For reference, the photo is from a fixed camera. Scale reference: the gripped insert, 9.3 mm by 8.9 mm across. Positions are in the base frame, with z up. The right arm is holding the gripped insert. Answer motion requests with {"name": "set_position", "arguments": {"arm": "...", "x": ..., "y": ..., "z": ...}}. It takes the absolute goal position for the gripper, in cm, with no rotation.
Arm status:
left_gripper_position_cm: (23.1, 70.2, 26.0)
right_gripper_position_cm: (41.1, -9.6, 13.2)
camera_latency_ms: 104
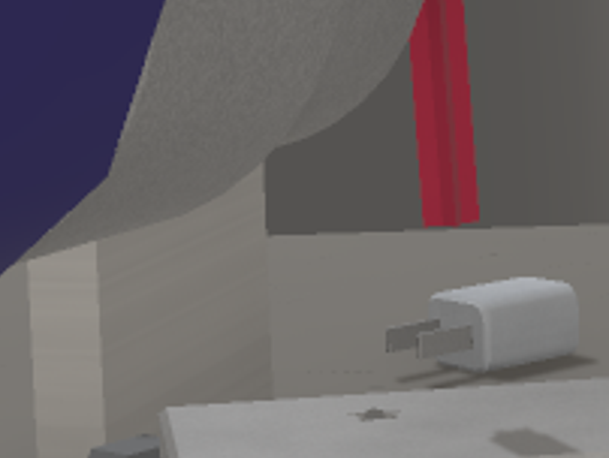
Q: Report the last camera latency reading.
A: 104 ms
